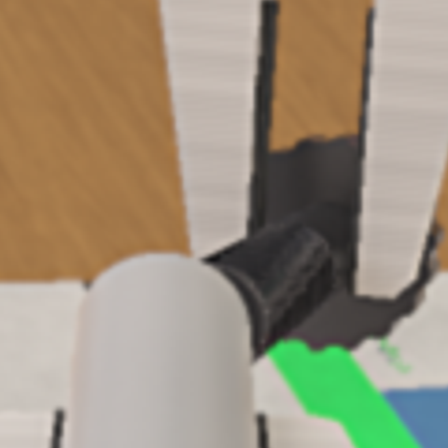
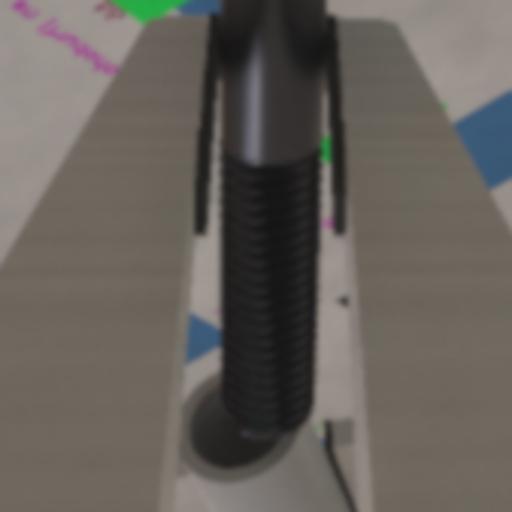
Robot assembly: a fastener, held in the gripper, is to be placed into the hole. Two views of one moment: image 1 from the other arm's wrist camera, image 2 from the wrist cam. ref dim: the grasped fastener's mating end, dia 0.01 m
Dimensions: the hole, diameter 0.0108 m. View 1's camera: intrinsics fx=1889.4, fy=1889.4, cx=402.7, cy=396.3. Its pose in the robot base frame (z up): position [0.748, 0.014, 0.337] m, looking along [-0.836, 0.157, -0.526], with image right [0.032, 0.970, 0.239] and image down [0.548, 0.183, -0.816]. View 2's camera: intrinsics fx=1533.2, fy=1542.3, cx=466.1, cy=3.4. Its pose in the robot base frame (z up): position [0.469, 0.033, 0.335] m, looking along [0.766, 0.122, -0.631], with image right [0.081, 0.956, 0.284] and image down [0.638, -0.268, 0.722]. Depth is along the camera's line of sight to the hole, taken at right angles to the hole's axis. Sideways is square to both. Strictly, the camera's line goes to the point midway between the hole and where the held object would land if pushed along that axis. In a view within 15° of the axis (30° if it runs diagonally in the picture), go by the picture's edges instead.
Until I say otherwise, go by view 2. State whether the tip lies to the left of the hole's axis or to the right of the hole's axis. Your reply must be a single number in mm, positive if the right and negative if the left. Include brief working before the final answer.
Tip at [268, 407], hole at [238, 421]
Gap along the axis ≈ 1.8 mm
Pushed straight in, it lands at [272, 416]
Its miss has a component of 32.6 px to the right
Scale that way ≈ 9.82 px/mm
Offset = 32.6 / 9.82 = 3.3 mm
Answer: 3.3
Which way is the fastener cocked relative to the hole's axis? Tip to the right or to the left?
left
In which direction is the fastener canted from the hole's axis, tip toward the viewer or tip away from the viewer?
toward
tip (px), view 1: [208, 322]
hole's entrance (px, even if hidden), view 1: [162, 333]
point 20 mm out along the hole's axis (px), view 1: [164, 234]
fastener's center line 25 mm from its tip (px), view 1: [270, 282]
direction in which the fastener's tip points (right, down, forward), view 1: [-0.13, 0.19, -0.97]
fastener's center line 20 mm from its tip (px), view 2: [270, 250]
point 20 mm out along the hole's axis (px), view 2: [184, 315]
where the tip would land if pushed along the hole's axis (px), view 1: [208, 332]
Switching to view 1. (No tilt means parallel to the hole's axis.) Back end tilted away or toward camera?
away
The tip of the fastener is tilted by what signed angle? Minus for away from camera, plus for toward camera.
+17°
